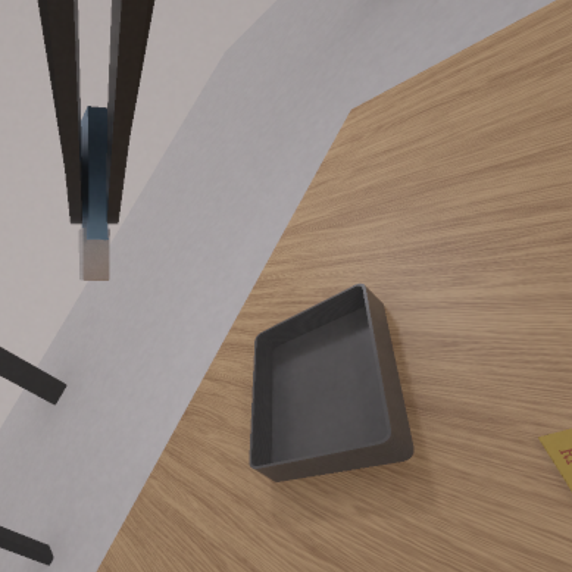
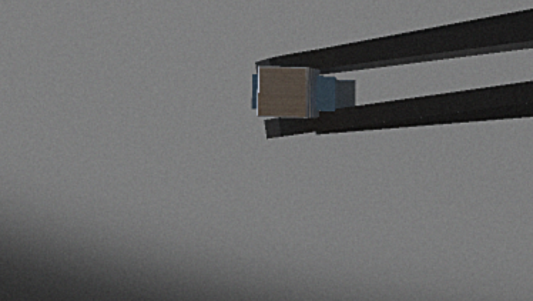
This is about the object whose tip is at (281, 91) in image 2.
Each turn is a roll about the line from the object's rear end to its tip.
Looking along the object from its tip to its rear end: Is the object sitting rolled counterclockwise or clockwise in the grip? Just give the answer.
clockwise
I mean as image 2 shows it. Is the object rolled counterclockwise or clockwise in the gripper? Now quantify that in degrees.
10.0 degrees clockwise
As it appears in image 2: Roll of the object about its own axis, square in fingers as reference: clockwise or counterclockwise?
clockwise
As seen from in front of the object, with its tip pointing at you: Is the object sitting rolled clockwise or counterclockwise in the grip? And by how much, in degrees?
10.0 degrees clockwise
